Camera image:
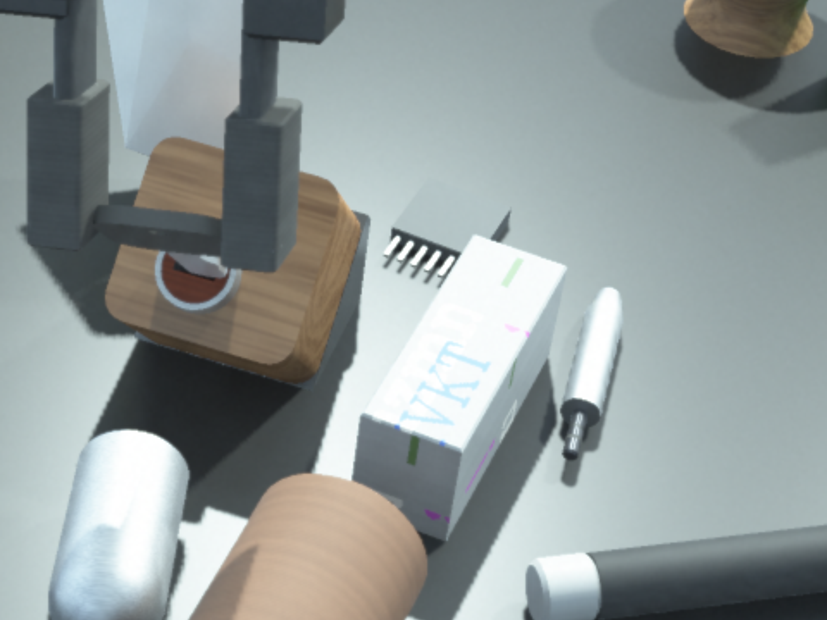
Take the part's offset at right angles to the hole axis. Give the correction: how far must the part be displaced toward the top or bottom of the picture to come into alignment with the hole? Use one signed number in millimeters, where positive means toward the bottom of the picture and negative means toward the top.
-1.4 mm
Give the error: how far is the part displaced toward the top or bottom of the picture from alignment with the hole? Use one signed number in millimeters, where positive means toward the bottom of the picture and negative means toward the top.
+1.4 mm
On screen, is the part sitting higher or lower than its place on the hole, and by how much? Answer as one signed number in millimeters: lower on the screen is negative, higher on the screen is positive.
-1.4 mm
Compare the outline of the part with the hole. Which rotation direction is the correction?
Clockwise
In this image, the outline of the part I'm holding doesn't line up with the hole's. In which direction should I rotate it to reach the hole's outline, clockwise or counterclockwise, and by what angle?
Clockwise, 10°.
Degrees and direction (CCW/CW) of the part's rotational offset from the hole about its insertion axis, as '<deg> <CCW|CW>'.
10 CCW
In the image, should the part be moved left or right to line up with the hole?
Left
